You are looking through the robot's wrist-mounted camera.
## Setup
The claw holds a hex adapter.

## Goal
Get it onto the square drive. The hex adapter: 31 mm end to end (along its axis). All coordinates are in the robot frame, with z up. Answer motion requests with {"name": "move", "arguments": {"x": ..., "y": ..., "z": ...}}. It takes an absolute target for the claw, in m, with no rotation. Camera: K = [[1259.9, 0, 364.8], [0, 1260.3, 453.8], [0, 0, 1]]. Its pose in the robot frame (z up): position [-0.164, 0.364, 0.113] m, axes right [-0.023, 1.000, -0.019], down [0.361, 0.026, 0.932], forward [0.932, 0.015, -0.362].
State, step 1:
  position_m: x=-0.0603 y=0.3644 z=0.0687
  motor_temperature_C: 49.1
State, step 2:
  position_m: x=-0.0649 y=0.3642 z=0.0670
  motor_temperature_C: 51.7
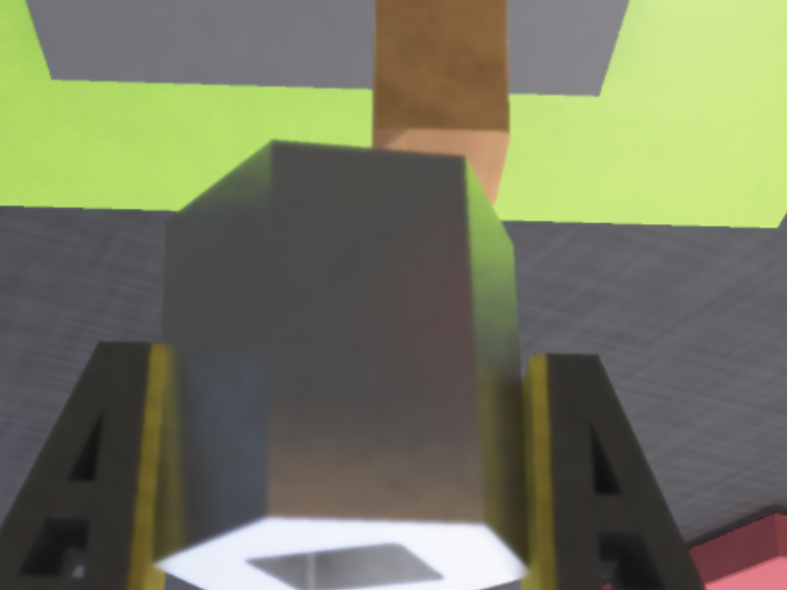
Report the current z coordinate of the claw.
0.0670

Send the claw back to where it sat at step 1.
{"name": "move", "arguments": {"x": -0.0603, "y": 0.3644, "z": 0.0687}}

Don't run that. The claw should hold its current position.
{"name": "move", "arguments": {"x": -0.0649, "y": 0.3642, "z": 0.0670}}

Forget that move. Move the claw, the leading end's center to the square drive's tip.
{"name": "move", "arguments": {"x": -0.0588, "y": 0.3730, "z": 0.0562}}
